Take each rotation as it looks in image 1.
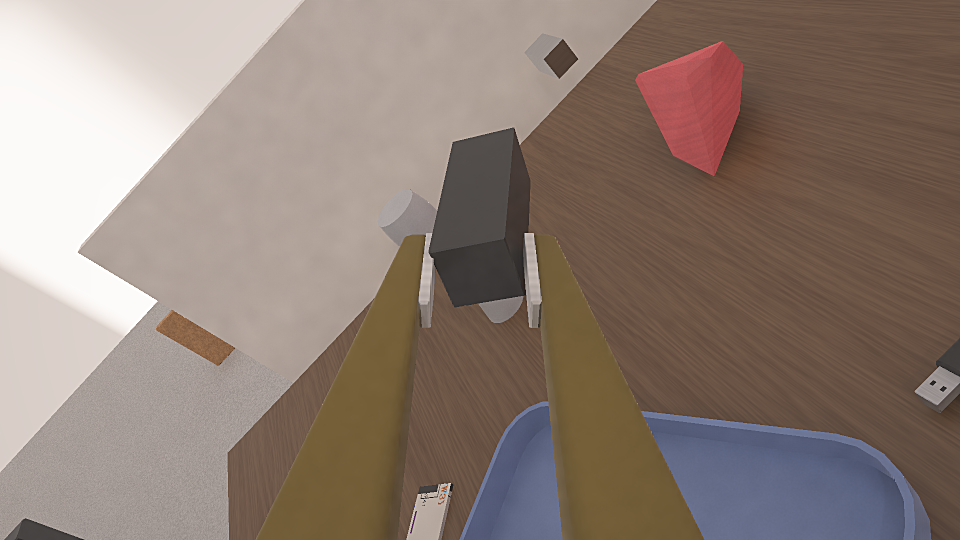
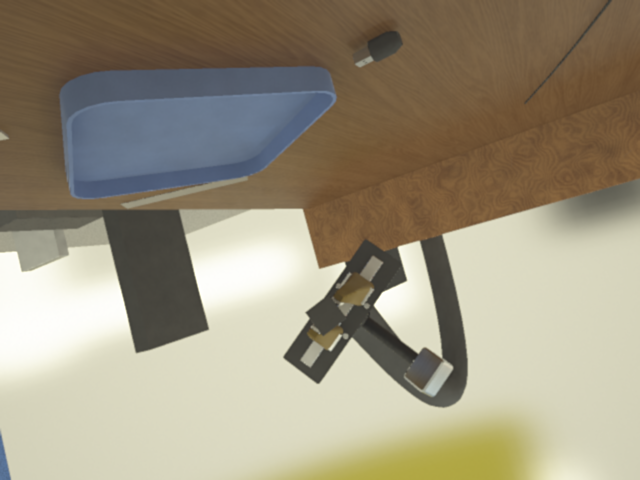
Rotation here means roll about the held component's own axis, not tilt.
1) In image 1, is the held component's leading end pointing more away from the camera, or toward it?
Away
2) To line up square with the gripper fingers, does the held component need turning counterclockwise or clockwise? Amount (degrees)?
Clockwise, 17 degrees
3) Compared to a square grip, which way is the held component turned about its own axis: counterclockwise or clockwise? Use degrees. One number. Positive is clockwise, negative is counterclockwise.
-17
